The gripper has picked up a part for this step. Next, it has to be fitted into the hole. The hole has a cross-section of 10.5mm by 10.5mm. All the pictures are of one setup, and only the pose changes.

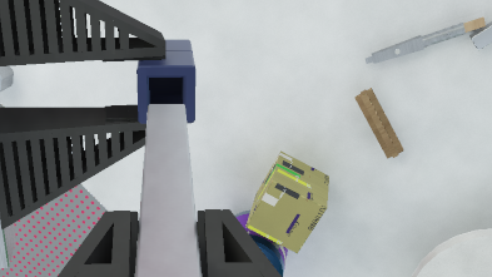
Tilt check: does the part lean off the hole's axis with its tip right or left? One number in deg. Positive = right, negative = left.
0

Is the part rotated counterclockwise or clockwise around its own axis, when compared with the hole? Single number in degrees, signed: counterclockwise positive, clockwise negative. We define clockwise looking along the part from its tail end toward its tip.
0

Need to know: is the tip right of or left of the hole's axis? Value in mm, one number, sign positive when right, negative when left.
0.0

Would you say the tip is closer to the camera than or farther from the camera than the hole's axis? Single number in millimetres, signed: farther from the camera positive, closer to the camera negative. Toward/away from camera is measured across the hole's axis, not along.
0.0
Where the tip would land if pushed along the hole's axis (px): [166, 95]

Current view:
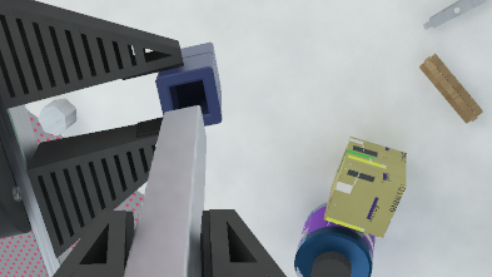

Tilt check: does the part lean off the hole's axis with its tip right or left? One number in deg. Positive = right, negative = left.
0

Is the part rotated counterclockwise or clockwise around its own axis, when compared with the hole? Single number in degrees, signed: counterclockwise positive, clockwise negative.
0

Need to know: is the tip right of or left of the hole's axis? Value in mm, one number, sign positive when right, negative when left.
0.0

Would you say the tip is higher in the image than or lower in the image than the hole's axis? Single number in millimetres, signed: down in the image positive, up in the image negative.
0.0
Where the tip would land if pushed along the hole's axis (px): [189, 101]

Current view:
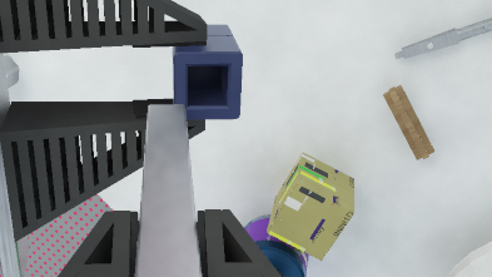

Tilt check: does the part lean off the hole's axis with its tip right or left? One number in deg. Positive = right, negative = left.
0

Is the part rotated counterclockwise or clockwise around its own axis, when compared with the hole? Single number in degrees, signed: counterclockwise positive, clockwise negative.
0

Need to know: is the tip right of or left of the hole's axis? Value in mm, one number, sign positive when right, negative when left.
-11.9

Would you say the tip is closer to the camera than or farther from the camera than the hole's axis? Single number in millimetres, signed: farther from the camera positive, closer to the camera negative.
+8.2
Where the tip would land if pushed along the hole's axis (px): [166, 122]

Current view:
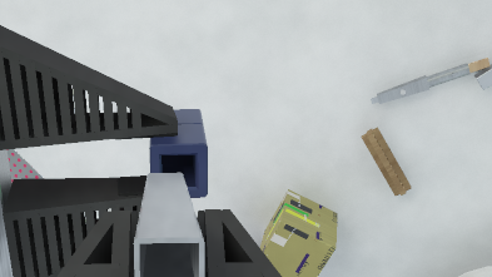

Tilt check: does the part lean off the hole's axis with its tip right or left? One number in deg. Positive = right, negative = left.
-1

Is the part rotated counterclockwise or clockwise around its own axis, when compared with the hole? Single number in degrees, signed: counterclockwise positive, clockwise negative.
-1

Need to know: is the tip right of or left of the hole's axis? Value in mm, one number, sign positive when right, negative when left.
-4.1

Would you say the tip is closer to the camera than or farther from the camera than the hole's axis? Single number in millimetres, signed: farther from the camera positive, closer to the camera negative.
-2.1
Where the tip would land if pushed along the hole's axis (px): [165, 166]

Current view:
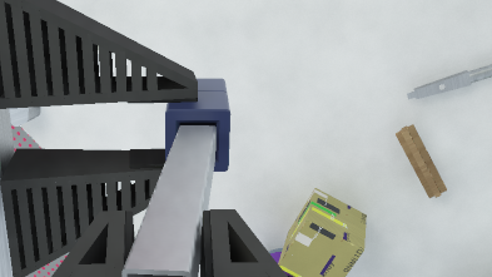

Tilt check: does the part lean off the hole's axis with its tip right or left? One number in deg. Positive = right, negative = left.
+4

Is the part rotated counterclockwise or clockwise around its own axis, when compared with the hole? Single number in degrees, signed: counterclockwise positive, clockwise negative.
0

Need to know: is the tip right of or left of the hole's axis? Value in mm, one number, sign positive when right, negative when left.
0.0

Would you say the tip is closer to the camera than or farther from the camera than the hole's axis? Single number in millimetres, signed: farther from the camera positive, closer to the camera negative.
0.0
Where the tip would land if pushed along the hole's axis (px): [197, 141]
